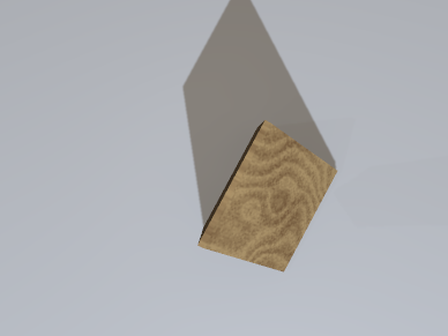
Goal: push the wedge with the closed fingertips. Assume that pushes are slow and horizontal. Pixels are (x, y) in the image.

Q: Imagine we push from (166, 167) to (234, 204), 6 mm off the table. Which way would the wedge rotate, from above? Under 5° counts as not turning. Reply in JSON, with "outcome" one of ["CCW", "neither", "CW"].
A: {"outcome": "CCW"}
